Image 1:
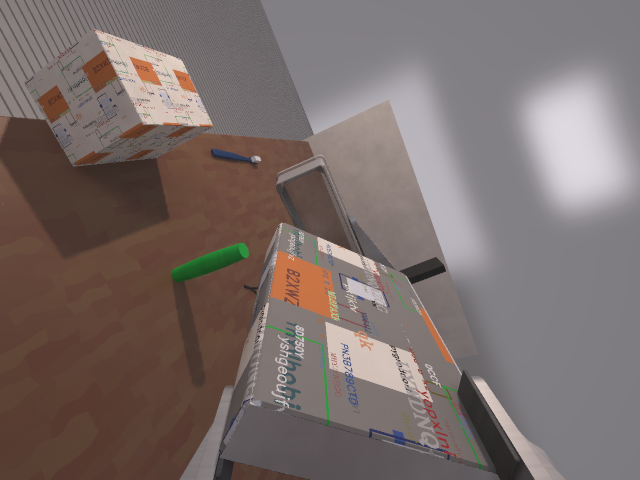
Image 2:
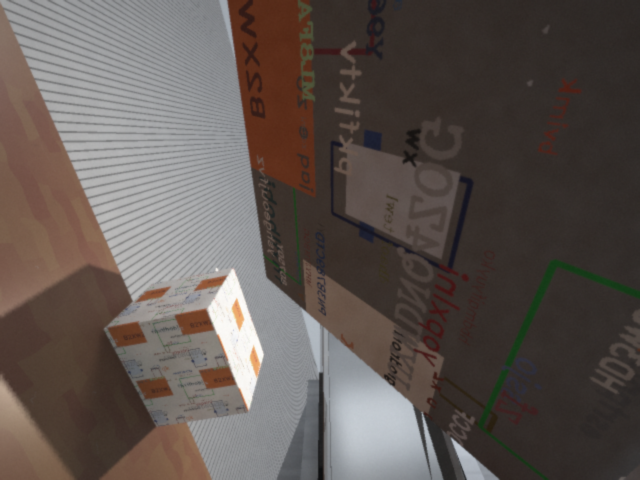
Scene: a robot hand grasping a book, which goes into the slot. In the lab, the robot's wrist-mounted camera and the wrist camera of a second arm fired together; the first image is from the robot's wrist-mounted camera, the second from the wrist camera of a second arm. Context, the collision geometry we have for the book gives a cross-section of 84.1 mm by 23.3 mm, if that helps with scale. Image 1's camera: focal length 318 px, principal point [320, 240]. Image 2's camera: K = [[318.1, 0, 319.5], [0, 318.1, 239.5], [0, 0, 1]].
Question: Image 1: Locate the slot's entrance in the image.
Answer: [328, 239]
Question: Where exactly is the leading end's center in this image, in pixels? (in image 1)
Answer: [337, 264]
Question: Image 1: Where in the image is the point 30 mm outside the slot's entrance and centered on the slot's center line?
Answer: [332, 261]
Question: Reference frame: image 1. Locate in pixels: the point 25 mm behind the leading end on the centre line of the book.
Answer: [342, 287]
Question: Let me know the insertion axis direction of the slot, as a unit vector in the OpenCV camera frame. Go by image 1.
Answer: [-0.05, -0.41, 0.91]
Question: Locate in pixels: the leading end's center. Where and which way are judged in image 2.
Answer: [391, 333]
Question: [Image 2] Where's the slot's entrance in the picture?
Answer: [375, 368]
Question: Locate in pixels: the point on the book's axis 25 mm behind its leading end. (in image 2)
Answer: [402, 250]
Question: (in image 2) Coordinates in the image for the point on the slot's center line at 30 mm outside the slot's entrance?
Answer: [383, 294]
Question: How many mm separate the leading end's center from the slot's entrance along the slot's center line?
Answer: 23 mm
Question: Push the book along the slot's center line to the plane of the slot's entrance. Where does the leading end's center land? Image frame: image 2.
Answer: [383, 390]
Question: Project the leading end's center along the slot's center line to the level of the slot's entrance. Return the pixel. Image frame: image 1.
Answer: [334, 247]
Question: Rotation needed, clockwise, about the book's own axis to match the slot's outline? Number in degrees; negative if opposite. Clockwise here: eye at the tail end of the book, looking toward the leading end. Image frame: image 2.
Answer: 41
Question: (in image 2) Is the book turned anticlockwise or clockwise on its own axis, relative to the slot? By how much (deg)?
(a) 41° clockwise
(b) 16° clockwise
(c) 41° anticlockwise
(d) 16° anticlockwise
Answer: c
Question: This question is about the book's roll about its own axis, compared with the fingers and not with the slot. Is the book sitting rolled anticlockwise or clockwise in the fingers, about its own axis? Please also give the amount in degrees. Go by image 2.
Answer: 26° clockwise
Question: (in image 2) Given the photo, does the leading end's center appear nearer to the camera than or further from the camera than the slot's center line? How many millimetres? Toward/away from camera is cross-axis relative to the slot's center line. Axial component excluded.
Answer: 7 mm nearer
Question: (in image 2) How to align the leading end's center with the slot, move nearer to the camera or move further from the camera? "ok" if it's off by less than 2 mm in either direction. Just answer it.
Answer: Further
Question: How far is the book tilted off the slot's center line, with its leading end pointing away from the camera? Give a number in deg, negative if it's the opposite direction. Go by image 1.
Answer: 0
